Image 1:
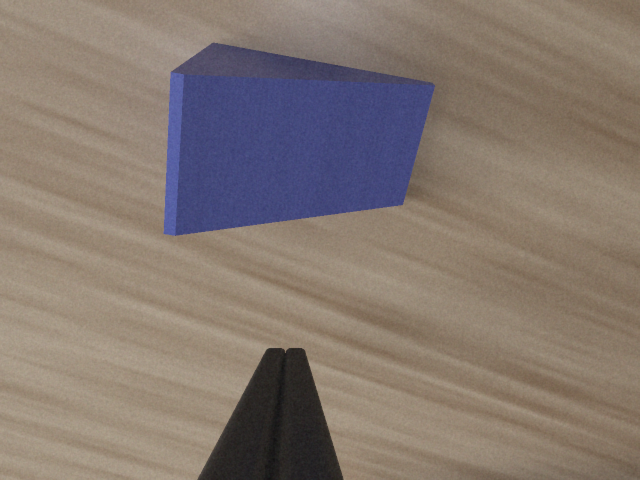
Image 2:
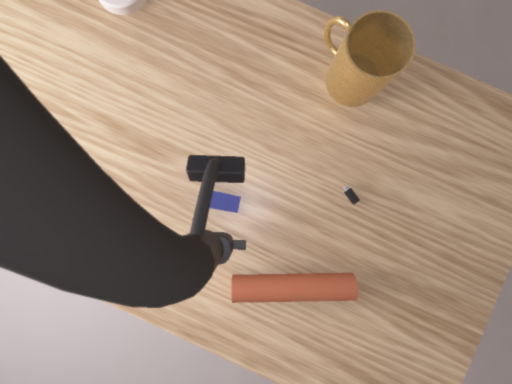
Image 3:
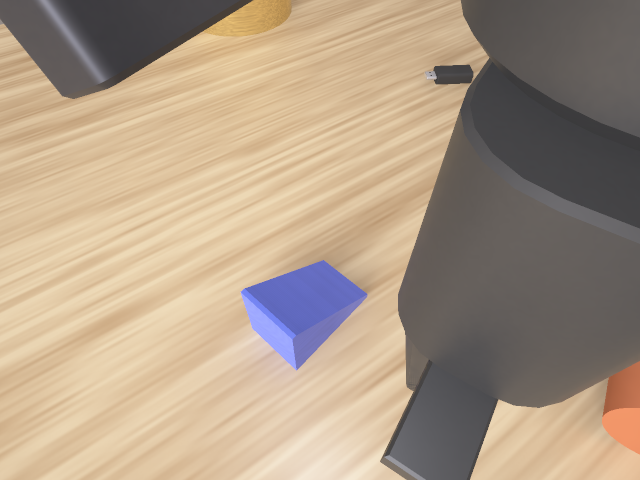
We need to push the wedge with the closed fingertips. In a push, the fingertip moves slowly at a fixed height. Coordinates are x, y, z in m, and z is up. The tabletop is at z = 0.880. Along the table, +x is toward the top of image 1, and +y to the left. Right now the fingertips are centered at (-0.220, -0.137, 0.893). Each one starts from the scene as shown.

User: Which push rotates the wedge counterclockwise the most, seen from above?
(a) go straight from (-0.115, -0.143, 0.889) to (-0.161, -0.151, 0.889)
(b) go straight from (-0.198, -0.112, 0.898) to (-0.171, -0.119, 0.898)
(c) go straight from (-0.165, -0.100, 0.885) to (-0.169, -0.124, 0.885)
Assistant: (c)

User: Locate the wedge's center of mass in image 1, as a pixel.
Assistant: (280, 136)

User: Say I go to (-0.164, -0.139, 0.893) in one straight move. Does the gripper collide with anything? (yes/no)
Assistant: yes

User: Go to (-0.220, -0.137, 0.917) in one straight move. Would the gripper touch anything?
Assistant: No.
